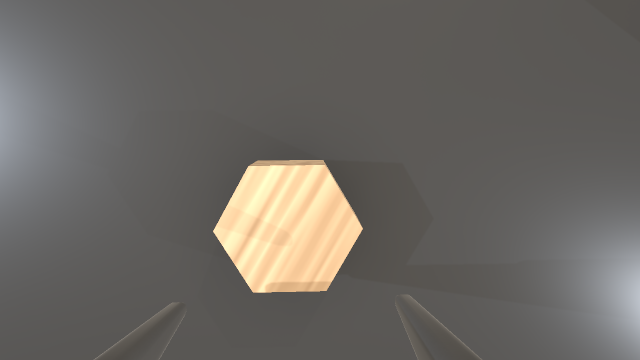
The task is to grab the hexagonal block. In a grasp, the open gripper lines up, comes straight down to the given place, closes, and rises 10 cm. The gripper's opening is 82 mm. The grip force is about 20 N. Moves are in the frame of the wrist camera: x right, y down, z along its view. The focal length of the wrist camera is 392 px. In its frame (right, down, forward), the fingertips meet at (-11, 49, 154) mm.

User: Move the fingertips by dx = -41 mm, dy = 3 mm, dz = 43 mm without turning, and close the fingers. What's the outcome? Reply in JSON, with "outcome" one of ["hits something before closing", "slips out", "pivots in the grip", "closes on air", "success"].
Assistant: {"outcome": "hits something before closing"}

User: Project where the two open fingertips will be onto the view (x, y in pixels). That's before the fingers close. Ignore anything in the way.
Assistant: (134, 284) and (297, 279)
